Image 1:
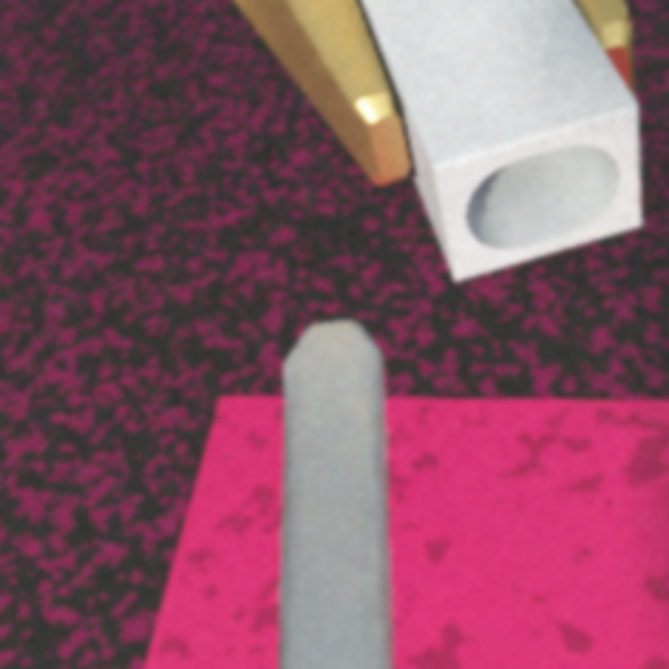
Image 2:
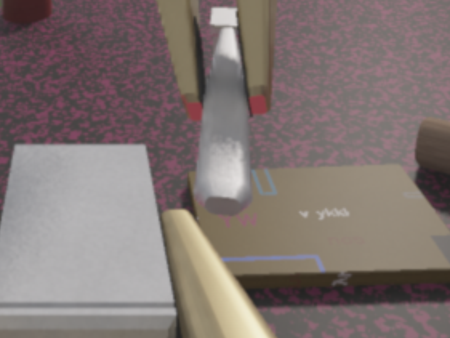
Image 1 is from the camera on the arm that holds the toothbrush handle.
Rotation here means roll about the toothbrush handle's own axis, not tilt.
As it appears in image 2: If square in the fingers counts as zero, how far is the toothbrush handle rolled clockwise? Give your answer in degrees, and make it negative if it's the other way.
11

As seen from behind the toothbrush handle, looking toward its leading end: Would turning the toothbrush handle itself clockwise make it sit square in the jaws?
Yes

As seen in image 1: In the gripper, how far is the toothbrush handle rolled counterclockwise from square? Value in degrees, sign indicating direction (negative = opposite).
11

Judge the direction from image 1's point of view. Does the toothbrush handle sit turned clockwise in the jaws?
No
